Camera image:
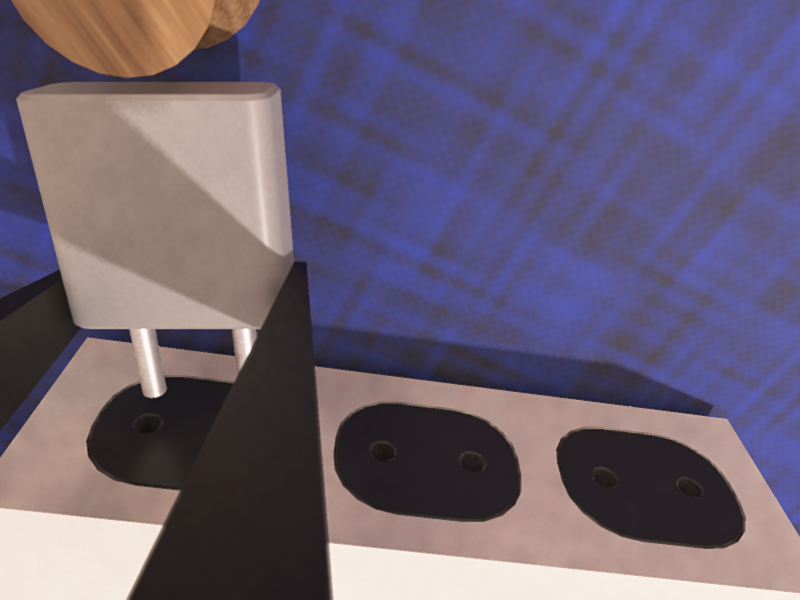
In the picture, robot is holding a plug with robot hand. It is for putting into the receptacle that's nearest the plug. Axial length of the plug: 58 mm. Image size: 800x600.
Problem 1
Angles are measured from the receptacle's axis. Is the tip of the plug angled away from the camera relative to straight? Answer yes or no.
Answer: no
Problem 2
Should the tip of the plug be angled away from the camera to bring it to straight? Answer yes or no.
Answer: yes
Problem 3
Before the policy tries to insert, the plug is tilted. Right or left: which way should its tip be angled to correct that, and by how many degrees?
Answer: Left, 7 degrees
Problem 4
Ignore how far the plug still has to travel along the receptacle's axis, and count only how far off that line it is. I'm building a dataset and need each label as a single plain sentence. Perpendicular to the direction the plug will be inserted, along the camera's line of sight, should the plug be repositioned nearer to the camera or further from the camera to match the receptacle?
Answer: It should be repositioned nearer to the camera.
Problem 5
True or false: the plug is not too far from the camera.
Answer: False
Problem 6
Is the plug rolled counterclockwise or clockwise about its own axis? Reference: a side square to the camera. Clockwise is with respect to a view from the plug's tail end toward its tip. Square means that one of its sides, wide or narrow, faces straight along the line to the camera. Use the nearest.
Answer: clockwise
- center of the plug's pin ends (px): (203, 393)
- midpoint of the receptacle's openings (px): (195, 428)
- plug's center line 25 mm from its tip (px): (184, 277)
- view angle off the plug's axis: 57 degrees
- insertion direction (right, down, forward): [-0.15, 0.83, 0.53]
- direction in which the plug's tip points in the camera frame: [0.00, 0.90, 0.44]
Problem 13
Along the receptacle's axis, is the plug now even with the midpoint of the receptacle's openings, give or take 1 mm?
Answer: no
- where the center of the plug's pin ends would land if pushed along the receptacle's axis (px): (203, 425)
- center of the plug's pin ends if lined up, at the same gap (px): (195, 396)
